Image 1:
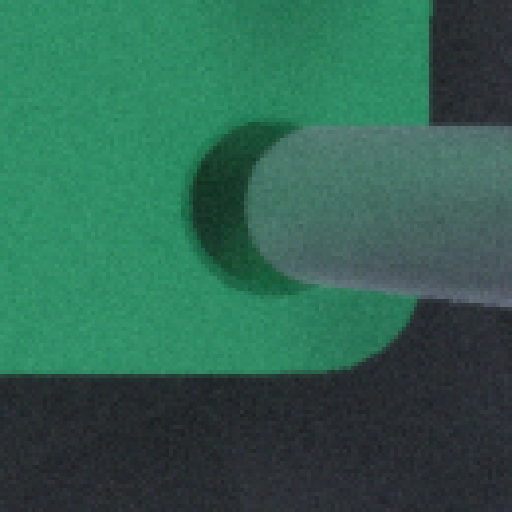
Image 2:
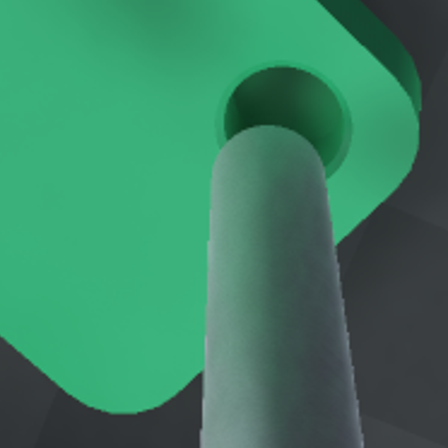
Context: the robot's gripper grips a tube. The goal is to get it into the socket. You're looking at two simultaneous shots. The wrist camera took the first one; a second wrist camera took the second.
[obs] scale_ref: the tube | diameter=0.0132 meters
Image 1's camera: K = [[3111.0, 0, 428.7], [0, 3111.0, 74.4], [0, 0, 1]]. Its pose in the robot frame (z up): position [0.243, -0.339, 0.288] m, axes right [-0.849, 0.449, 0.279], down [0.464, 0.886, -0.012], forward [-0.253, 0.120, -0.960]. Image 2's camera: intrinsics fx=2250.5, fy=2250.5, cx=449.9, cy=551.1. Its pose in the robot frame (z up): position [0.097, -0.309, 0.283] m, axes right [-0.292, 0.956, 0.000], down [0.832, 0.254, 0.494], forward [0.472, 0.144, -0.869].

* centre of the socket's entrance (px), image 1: (274, 202)
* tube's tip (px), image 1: (320, 204)
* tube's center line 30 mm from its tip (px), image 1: (467, 213)
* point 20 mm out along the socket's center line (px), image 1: (329, 209)
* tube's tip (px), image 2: (268, 181)
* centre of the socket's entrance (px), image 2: (283, 127)
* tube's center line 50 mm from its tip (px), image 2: (275, 316)
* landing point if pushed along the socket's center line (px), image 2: (279, 128)
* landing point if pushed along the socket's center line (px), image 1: (269, 199)

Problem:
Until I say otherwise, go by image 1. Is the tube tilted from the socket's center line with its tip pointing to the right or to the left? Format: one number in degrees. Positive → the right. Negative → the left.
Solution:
-7

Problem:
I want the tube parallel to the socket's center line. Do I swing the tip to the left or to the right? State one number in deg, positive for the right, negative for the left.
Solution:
7

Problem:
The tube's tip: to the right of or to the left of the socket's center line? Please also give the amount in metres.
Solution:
left, 0.0005 m

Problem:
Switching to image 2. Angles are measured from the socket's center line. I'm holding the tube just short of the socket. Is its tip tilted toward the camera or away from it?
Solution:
Away from the camera.

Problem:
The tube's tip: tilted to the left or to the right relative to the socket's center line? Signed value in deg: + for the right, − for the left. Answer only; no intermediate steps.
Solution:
-4
